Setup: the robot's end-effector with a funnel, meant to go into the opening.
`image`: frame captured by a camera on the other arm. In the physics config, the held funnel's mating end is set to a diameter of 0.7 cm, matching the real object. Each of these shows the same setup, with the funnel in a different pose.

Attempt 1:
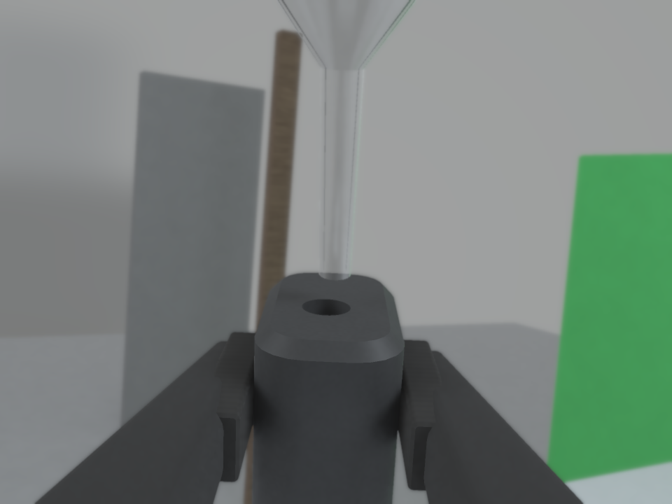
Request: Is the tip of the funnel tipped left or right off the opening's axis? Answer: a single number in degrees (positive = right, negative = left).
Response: 1
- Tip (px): [334, 273]
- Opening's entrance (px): [326, 307]
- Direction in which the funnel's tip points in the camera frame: [-0.03, 0.93, 0.37]

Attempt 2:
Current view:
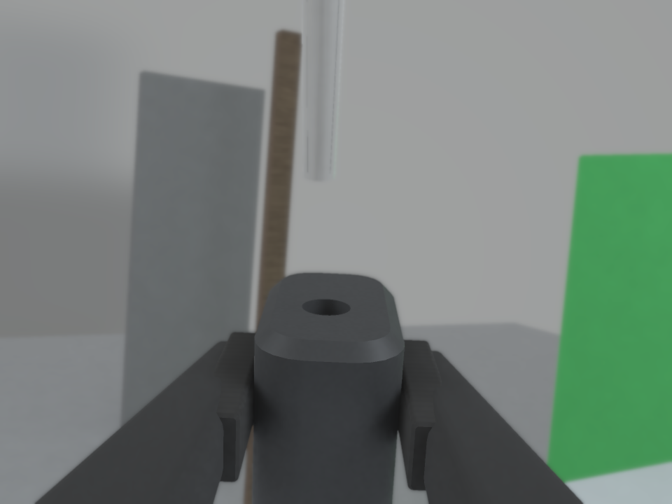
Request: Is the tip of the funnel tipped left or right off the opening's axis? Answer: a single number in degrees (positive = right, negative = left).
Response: 1
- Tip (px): [318, 176]
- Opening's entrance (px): [326, 307]
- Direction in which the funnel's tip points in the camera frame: [-0.03, 0.93, 0.38]

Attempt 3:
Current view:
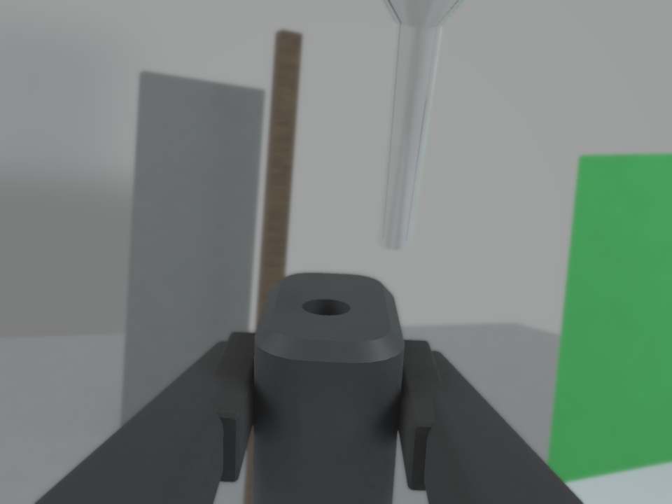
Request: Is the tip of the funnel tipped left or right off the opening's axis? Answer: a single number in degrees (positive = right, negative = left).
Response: -2
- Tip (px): [394, 242]
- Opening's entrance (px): [326, 307]
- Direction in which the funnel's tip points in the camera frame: [-0.06, 0.90, 0.44]

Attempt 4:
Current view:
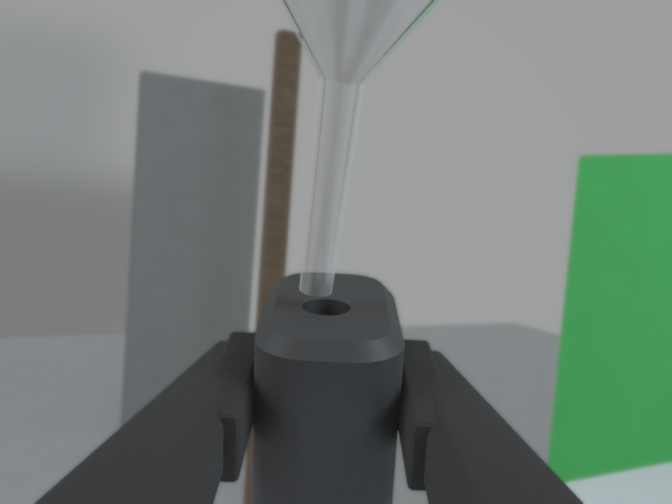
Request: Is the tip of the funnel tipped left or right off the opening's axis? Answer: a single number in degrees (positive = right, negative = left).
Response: -5
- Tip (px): [315, 290]
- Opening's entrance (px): [326, 307]
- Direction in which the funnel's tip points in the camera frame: [-0.13, 0.95, 0.29]

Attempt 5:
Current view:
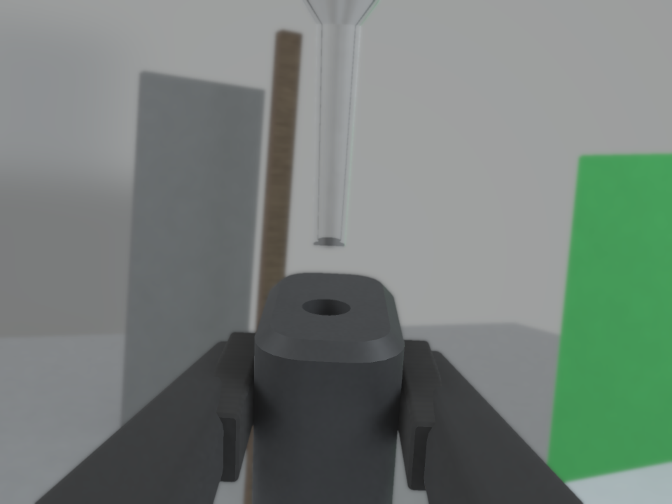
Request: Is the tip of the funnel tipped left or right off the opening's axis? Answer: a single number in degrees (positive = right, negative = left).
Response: 0
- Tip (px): [329, 244]
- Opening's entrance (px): [326, 307]
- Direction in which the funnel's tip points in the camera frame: [-0.05, 0.97, 0.26]

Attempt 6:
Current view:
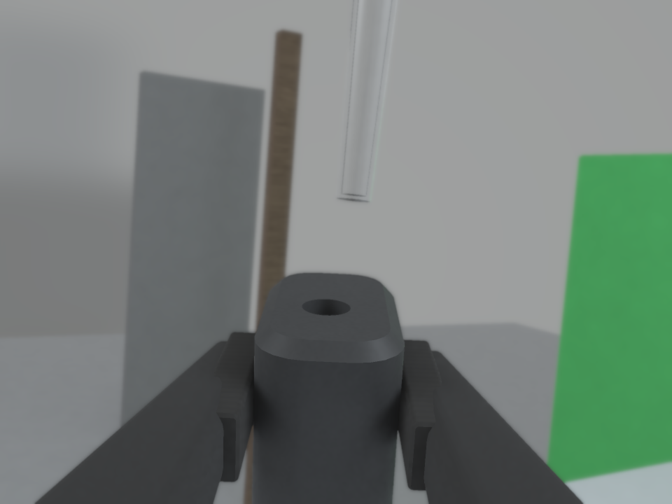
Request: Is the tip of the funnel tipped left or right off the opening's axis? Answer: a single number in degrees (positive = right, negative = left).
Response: -3
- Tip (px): [353, 200]
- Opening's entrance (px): [326, 307]
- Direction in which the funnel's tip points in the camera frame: [-0.10, 0.98, 0.16]

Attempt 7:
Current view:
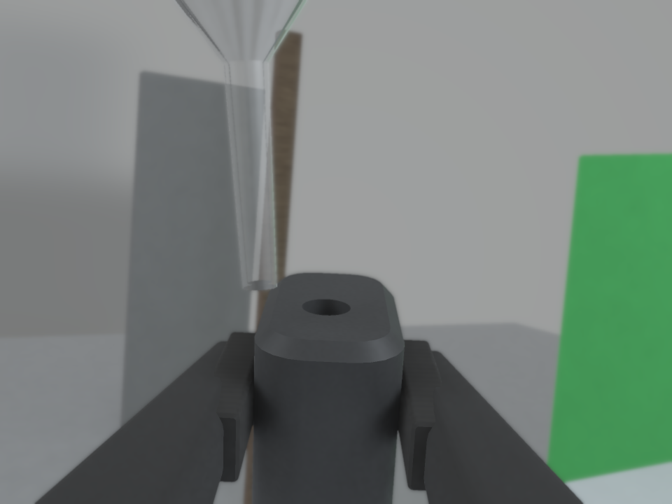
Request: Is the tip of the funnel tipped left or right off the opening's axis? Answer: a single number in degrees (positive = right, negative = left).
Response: 5
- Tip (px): [259, 287]
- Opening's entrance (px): [326, 307]
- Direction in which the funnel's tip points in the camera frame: [0.05, 0.99, 0.14]
